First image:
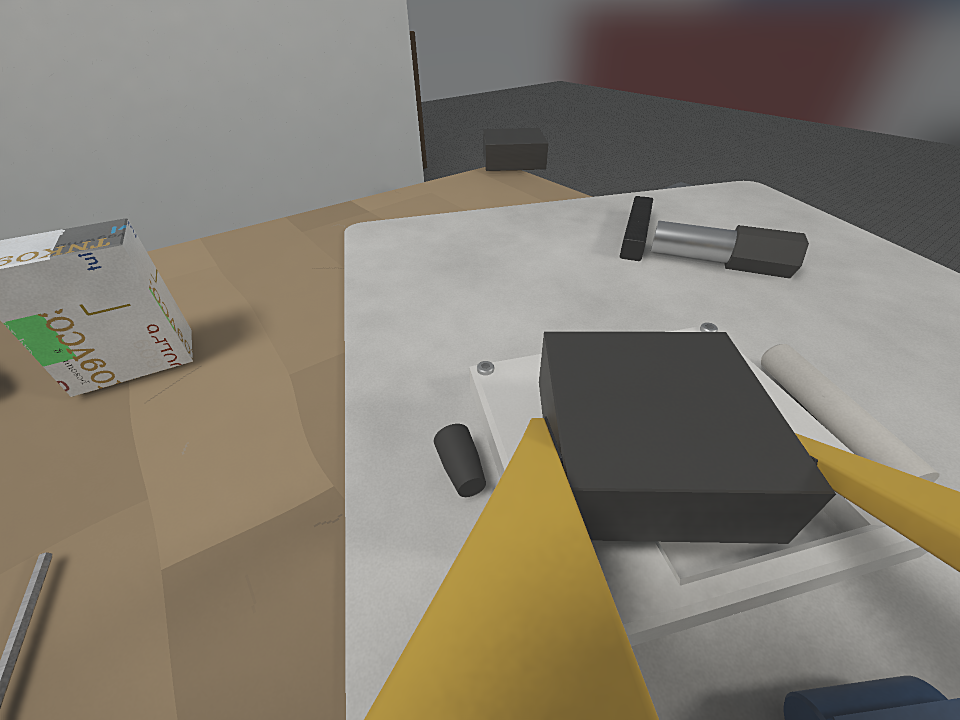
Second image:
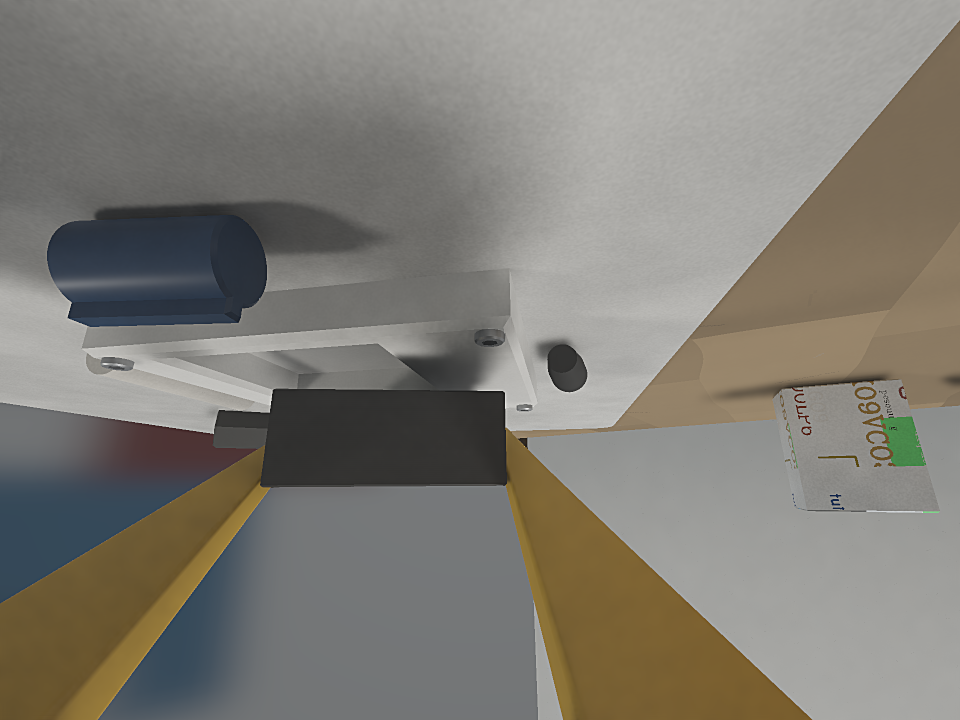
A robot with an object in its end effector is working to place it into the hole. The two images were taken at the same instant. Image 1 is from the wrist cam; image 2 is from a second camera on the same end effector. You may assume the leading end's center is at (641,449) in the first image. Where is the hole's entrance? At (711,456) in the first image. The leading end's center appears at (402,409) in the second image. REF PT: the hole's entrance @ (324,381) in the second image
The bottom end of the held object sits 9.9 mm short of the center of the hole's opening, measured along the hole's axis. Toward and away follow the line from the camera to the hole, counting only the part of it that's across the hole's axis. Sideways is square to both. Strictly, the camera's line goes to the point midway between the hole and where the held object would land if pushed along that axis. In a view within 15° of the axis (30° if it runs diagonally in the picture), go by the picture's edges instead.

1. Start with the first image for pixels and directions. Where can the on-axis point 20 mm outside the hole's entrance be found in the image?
(734,415)
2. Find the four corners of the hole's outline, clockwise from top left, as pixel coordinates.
(583,407), (730,377), (874,521), (682,575)
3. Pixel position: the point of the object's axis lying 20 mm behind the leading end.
(658,403)
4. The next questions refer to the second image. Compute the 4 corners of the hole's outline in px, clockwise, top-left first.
(162,361), (373,346), (440,395), (295,402)
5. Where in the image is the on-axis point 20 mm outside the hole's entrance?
(318,443)
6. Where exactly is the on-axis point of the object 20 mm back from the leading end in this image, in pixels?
(399,475)
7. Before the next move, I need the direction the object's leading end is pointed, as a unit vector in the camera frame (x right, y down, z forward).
[-0.01, -0.96, 0.28]
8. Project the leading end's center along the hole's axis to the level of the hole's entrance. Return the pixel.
(403,378)
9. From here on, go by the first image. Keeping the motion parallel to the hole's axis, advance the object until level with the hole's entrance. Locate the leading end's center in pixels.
(634,469)
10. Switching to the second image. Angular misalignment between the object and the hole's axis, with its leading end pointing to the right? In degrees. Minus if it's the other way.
0
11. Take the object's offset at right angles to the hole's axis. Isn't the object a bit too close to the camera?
Yes
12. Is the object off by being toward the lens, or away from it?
Toward the lens, 9.9 mm.
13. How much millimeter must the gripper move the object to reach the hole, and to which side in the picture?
24.2 mm to the left
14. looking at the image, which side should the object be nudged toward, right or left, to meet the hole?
left
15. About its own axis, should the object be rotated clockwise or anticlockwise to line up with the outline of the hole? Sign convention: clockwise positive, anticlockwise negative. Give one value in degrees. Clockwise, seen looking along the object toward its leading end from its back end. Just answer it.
-15
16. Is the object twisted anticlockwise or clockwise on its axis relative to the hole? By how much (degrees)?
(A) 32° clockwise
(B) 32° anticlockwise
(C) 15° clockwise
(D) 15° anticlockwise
C
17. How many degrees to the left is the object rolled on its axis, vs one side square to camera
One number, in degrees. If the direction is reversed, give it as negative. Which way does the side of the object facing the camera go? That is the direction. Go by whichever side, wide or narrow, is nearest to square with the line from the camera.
+6
